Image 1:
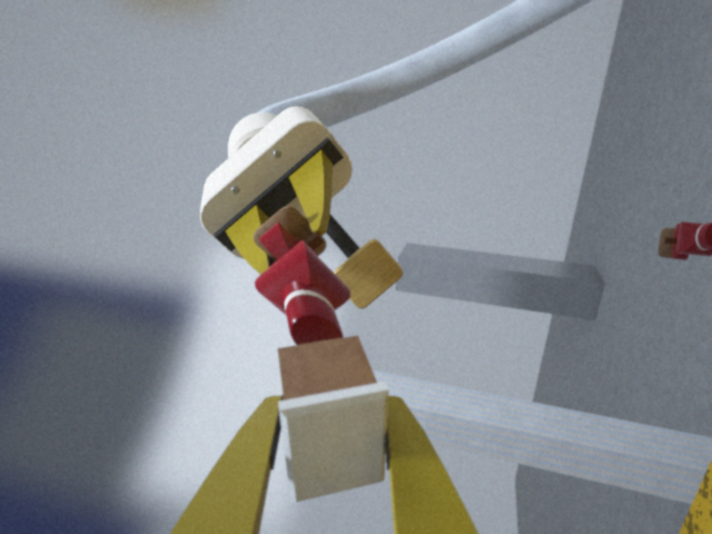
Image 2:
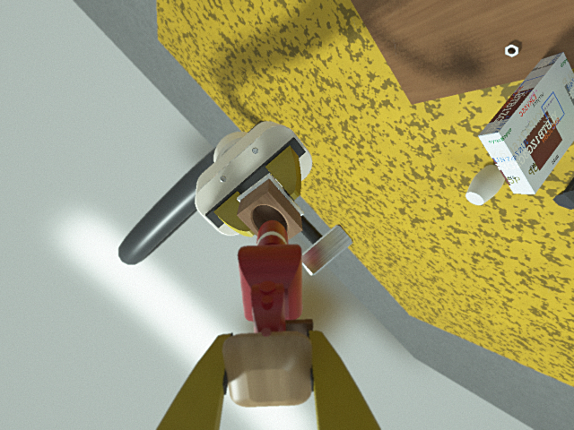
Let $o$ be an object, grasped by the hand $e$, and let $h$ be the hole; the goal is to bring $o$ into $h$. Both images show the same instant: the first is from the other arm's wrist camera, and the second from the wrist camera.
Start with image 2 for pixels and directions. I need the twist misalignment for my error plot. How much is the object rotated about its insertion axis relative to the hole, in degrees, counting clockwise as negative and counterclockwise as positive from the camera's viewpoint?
-37°
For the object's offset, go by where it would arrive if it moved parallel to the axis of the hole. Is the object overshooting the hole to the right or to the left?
right
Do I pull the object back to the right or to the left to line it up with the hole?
left
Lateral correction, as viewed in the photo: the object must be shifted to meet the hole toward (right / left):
Left
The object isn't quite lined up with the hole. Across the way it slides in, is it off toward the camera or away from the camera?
toward
